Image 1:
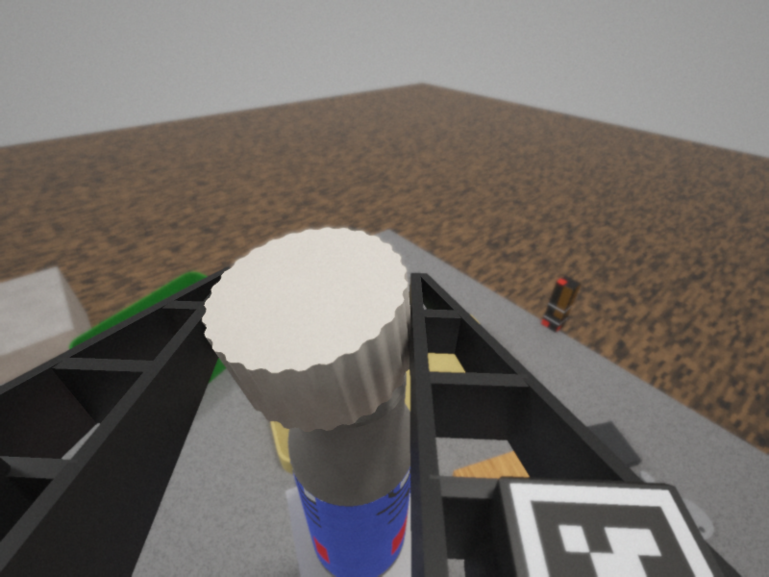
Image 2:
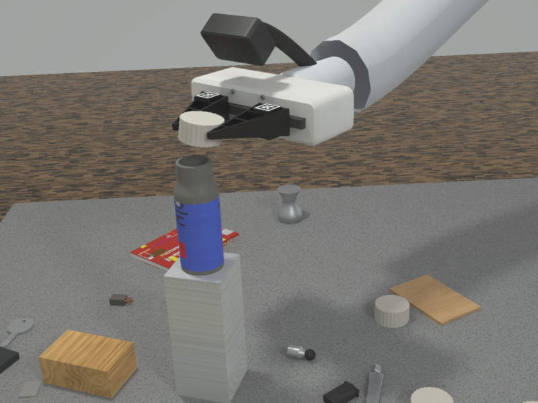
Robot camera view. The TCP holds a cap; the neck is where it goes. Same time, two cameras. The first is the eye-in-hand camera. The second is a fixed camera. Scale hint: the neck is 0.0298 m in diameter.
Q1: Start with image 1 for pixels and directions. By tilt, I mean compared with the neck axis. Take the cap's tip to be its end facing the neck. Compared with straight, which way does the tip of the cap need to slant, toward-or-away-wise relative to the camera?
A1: Toward the camera
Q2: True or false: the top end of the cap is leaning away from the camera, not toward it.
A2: False
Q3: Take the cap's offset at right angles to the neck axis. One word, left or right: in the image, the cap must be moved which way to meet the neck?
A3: right
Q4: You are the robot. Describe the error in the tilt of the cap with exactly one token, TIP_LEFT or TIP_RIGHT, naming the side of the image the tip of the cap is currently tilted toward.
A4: TIP_RIGHT
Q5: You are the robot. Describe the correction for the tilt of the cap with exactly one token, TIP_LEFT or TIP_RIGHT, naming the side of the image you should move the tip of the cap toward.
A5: TIP_LEFT
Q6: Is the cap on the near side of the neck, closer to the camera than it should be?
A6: Yes
